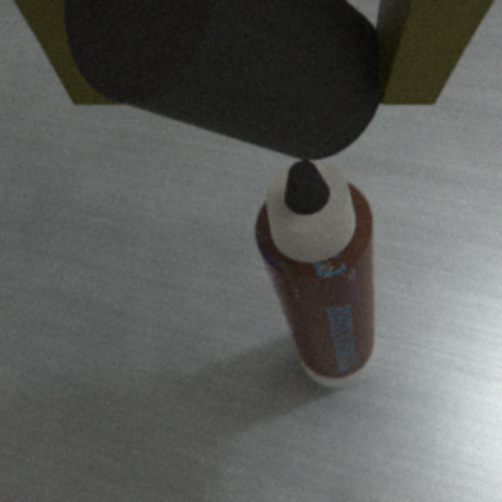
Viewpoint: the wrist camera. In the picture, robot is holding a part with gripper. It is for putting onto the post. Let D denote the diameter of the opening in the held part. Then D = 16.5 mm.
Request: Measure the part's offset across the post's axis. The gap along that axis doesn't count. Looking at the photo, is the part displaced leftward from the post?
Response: No

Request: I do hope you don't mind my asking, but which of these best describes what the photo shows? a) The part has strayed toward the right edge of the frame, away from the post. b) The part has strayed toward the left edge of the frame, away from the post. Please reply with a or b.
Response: a

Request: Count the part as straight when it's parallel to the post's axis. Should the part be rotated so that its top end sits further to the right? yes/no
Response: yes

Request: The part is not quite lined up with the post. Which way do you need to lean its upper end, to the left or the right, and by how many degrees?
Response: To the right, 27°

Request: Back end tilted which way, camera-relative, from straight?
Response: Toward the camera.
